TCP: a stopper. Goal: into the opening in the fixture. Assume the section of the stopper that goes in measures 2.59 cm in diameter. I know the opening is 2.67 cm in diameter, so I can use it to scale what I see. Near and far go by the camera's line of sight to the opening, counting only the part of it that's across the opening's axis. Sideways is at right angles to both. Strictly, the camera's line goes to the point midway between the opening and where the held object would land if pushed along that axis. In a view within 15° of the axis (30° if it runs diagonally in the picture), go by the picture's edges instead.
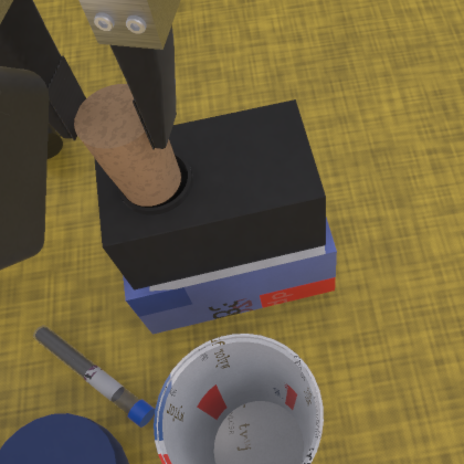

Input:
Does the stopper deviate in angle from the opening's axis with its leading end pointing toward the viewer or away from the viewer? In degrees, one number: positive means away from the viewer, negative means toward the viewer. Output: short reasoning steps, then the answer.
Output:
If it were straight, the stopper would be seen about 37° from end-on
It's seen about 39° from end-on
Its back end leans 39 - 37 = 2° away from the viewer, so its leading end points toward the viewer
So: -2
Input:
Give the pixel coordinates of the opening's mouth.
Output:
[154, 178]
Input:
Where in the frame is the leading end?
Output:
[151, 180]
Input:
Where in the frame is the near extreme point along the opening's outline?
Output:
[166, 204]
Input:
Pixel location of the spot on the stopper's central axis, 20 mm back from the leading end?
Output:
[134, 150]
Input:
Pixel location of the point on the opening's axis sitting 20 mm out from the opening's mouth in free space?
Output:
[140, 148]
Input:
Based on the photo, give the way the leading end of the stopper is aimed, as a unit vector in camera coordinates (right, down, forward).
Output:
[0.09, 0.47, 0.88]
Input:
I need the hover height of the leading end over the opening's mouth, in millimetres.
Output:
1.6
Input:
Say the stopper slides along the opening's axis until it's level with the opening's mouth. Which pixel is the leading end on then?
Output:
[152, 183]
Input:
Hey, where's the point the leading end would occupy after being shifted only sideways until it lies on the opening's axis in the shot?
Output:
[153, 176]
